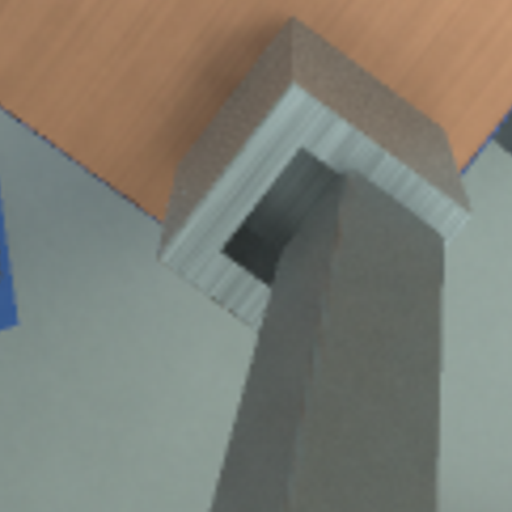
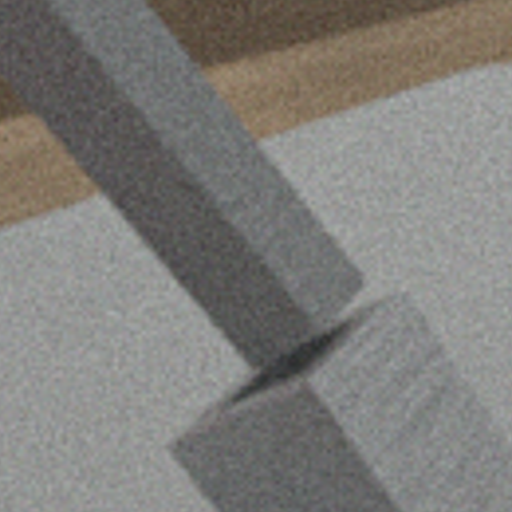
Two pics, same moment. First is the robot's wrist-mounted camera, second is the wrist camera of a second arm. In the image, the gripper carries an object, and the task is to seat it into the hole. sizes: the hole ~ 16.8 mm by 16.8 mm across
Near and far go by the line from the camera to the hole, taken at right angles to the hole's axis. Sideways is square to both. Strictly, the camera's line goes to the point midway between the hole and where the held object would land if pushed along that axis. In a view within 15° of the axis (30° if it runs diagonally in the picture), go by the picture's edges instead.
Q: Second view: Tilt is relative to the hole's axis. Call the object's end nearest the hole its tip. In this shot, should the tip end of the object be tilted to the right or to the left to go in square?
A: It should be tilted to the left.
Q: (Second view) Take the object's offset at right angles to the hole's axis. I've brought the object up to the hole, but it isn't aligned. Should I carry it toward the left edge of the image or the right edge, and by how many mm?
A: The left edge, 6 mm
